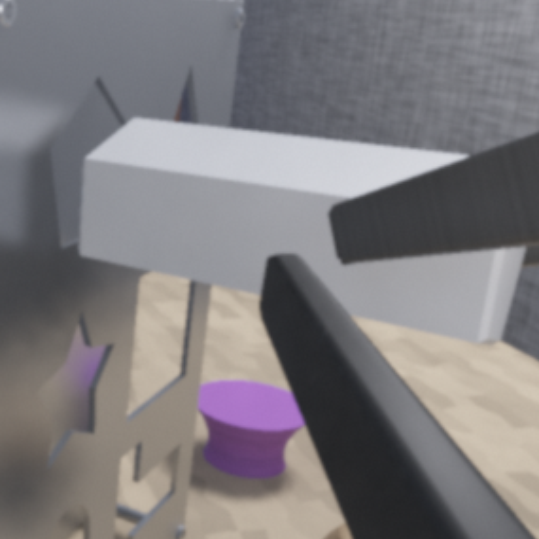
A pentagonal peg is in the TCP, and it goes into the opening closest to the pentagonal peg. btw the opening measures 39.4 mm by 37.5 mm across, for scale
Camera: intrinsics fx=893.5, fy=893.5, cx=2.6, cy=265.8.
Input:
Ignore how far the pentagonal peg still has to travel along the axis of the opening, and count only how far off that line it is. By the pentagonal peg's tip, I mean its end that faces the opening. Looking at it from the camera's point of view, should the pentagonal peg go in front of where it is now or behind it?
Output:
behind

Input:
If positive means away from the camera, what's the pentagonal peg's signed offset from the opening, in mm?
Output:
-1.6 mm

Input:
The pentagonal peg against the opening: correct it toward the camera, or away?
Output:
away

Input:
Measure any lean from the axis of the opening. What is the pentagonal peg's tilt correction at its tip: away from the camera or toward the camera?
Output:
The tip needs 4° toward the camera.

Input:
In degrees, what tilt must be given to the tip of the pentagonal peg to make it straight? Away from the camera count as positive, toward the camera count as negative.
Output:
-4°

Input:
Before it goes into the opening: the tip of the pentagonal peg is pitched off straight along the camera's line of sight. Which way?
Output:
Away from the lens

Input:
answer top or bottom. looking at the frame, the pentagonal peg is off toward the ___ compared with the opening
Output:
bottom

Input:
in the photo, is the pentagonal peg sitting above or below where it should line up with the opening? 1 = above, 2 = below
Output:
2

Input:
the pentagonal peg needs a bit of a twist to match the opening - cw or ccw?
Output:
ccw

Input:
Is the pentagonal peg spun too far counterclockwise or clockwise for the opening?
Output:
Clockwise
